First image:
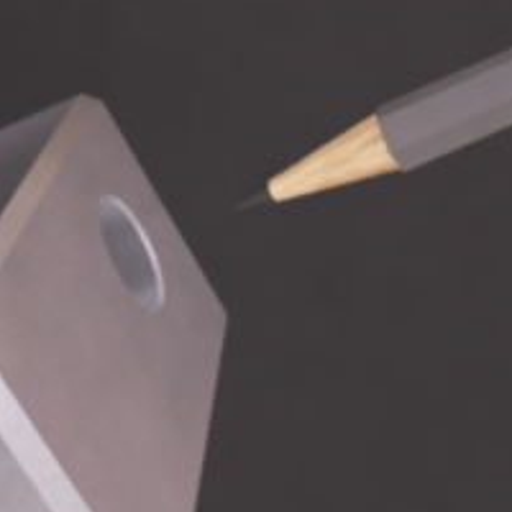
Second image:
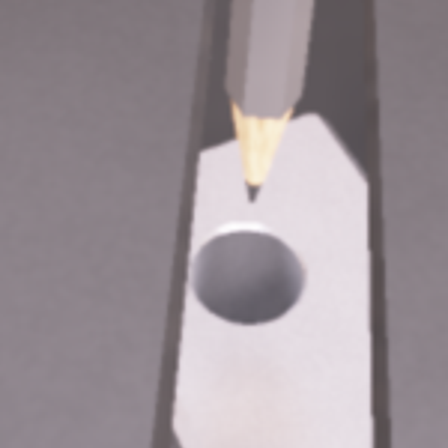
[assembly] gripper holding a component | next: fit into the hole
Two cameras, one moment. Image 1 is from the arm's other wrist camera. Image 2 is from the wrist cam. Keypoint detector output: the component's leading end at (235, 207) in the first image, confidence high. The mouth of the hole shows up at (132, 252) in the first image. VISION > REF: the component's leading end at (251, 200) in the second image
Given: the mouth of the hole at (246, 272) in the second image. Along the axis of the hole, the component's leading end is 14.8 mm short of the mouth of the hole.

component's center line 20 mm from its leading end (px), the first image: (367, 149)
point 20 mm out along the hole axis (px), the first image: (268, 188)
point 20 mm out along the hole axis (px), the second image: (249, 174)
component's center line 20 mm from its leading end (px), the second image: (261, 109)
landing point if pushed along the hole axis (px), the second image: (250, 272)
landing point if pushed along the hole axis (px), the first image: (133, 255)
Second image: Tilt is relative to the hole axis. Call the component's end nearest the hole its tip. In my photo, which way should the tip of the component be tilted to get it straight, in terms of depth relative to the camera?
Toward the camera
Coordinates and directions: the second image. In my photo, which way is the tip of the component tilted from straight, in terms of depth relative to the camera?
Away from the camera
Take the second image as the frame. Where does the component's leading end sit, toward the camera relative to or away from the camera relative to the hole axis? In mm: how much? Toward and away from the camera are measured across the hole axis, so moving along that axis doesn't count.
0.1 mm away
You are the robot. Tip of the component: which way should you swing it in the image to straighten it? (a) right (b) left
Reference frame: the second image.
a
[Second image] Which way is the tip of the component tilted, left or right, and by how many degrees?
Left, 2.6 degrees
